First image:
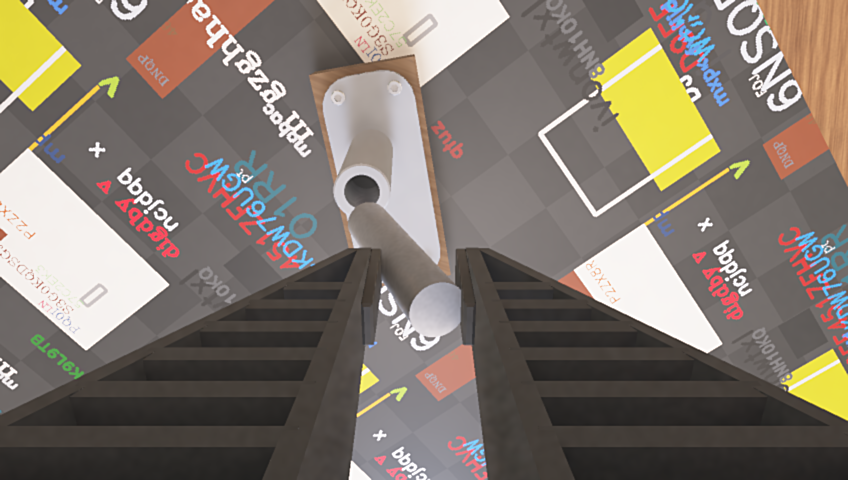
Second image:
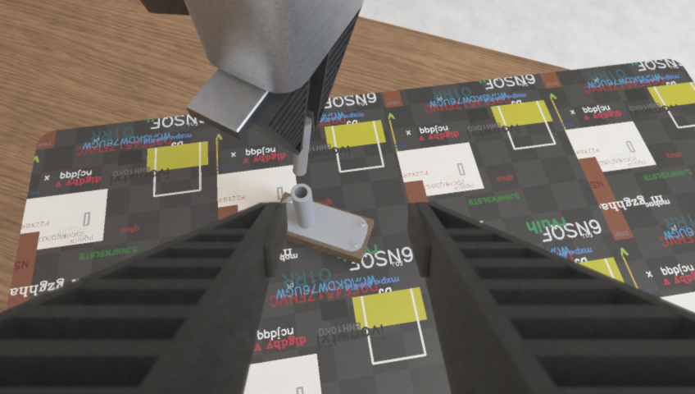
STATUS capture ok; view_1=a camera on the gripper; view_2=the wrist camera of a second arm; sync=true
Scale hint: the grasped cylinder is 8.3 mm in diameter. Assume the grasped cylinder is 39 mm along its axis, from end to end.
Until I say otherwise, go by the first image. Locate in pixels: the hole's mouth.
(362,192)

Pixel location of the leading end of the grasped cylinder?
(368,222)

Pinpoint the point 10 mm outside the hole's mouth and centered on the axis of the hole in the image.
(359,204)

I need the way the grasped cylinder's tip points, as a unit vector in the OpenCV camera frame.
[-0.32, -0.34, 0.88]

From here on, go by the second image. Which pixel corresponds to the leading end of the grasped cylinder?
(299,171)

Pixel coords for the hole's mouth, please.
(301,192)

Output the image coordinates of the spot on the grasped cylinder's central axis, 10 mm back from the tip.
(300,159)

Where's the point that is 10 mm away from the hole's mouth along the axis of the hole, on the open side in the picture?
(299,185)

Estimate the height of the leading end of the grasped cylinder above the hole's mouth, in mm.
23

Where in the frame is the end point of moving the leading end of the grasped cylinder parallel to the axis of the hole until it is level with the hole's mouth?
(302,188)

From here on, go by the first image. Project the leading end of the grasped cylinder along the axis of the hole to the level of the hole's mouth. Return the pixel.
(373,190)

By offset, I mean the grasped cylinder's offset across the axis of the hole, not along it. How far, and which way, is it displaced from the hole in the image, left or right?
3 mm right

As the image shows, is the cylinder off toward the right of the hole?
Yes

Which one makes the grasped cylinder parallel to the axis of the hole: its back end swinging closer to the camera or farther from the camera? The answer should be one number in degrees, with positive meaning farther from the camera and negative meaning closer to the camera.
4

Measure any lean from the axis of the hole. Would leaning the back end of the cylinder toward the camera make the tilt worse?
Yes

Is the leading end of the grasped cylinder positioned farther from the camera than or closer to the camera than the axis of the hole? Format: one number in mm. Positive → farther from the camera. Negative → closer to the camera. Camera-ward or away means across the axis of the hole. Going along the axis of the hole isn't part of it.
-1

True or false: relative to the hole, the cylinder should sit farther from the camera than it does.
True

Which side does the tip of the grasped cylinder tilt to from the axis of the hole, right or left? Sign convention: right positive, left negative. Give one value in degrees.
-17

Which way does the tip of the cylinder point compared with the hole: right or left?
Left

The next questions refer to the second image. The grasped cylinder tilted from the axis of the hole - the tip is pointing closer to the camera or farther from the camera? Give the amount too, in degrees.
13° closer

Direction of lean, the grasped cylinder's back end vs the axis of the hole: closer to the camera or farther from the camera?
farther
